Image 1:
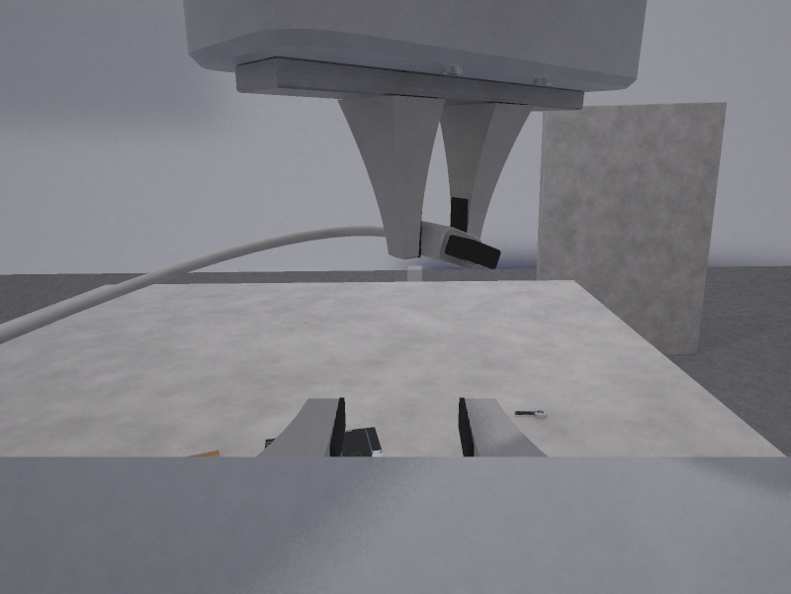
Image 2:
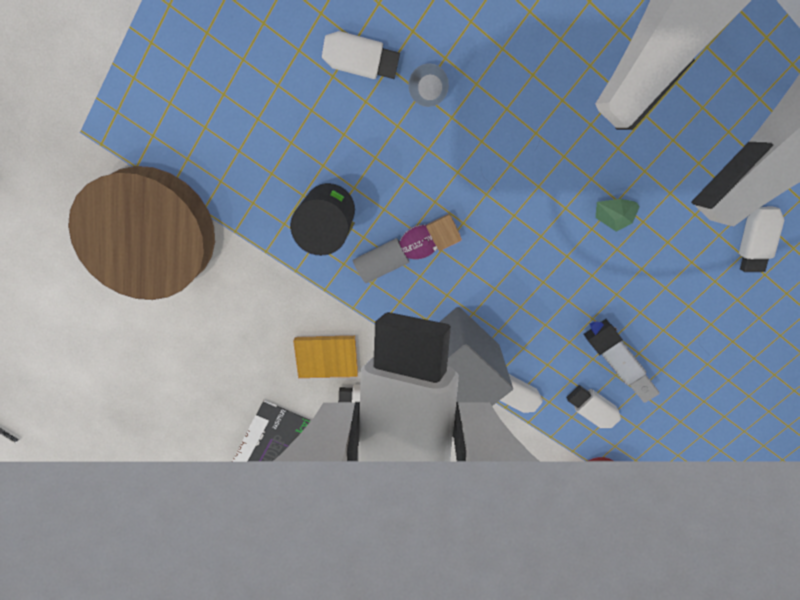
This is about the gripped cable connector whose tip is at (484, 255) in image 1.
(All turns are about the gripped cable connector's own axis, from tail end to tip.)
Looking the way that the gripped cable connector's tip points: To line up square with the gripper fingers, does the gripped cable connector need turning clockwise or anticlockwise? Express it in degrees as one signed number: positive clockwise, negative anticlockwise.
21
